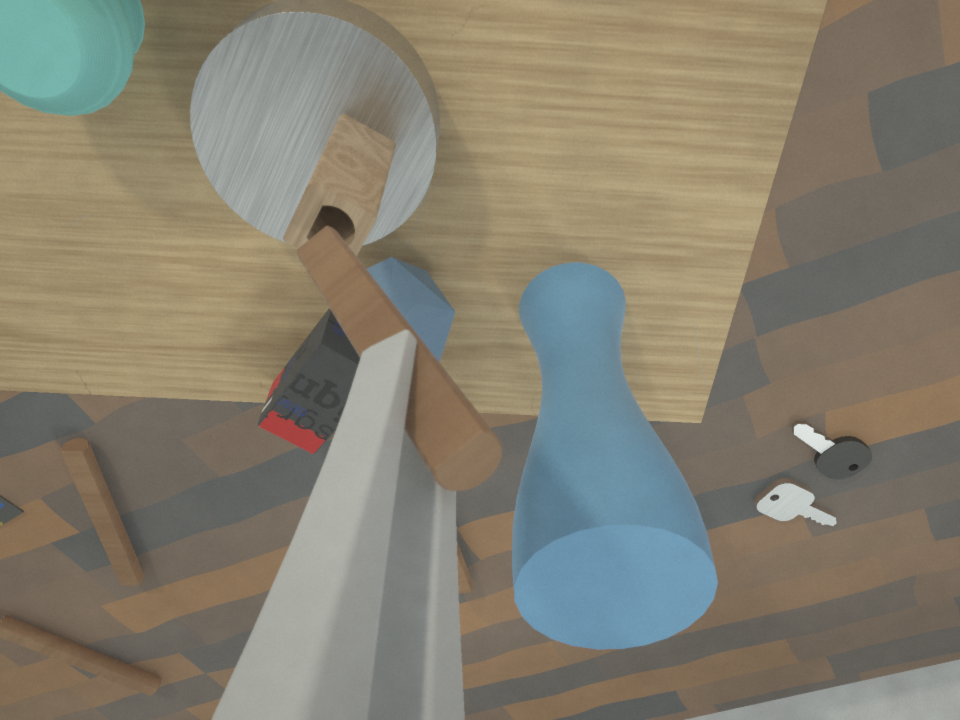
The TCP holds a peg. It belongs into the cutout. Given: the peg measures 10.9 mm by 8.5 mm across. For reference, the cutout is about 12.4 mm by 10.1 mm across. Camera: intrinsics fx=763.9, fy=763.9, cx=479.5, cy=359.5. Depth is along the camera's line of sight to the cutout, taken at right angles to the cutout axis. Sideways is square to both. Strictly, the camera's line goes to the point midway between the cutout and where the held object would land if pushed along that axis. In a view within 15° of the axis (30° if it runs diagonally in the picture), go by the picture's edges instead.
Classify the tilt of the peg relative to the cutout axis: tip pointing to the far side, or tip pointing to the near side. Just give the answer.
far side
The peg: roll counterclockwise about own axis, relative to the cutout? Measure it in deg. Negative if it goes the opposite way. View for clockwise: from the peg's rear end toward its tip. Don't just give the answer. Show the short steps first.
Across its tip, its midline runs from (301, 261) to (337, 232)
Matched to the cutout, that would run from (310, 267) to (328, 225)
So it's rolled about 29° clockwise
Answer: -29
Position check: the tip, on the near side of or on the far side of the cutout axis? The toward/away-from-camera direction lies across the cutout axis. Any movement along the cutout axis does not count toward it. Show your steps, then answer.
Tip at (319, 246), cutout at (329, 228)
Gap along the axis ≈ 7.2 mm
Pushed straight in, it lands at (324, 232)
Its miss has a component of 4.8 px to the far side
Scale that way ≈ 3.63 px/mm
Offset = 4.8 / 3.63 = 1.3 mm
Answer: far side
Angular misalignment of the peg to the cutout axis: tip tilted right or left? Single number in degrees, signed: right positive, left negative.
-20
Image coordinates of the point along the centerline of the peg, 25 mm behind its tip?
(348, 289)
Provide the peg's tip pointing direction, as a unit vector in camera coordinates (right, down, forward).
[-0.41, -0.47, 0.78]
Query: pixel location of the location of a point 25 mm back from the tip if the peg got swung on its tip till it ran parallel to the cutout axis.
(297, 305)
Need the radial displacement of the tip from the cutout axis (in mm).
1.5 mm
